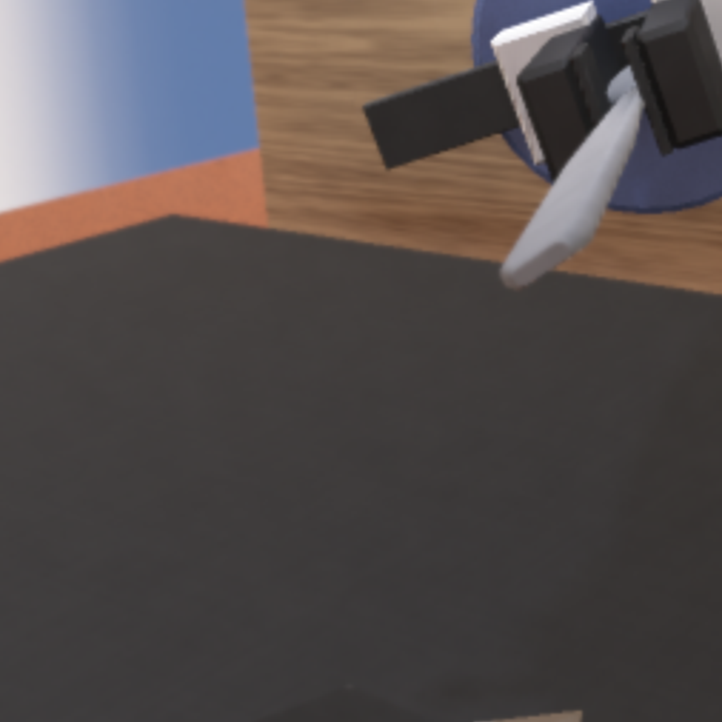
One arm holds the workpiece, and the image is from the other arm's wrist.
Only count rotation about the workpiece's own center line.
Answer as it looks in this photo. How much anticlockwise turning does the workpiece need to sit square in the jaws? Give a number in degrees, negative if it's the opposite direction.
-16
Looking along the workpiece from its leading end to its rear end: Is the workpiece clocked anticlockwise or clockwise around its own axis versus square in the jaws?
Anticlockwise
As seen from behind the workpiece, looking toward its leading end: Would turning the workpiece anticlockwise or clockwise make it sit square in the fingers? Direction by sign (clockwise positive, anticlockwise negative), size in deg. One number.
-16
